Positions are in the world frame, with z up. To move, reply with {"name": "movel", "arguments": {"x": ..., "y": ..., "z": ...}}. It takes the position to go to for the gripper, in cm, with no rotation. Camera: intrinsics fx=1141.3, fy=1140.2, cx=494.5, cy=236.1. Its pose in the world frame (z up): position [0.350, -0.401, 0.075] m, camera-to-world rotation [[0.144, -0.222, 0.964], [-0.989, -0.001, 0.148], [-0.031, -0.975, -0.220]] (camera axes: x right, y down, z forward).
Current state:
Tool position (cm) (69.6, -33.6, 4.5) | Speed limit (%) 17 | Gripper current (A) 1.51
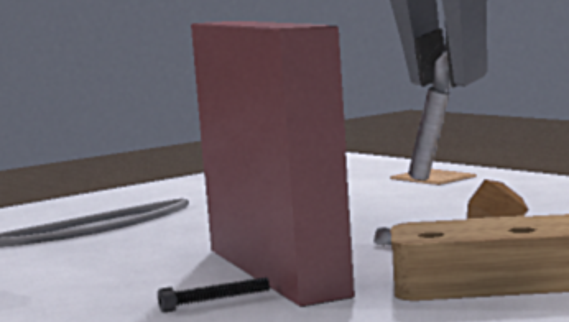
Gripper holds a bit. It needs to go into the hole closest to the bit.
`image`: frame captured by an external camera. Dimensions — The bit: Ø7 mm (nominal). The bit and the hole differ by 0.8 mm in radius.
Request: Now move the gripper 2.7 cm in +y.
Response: {"name": "movel", "arguments": {"x": 69.6, "y": -30.9, "z": 4.5}}
